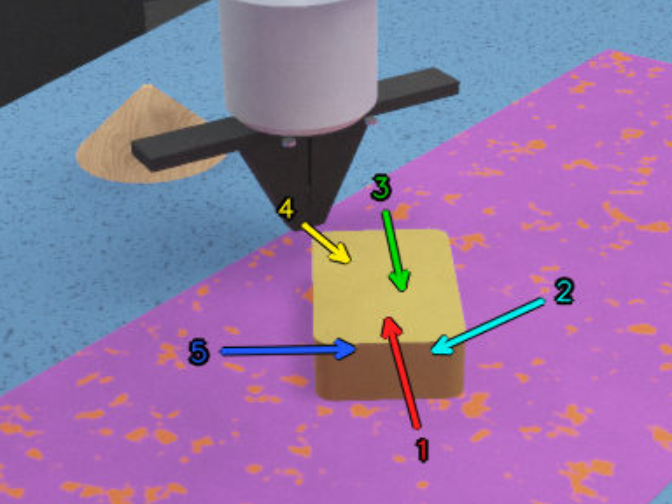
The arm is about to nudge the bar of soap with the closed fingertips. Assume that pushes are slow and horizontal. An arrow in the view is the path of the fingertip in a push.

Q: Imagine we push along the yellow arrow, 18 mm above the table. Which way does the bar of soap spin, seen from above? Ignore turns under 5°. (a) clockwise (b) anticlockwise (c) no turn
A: c
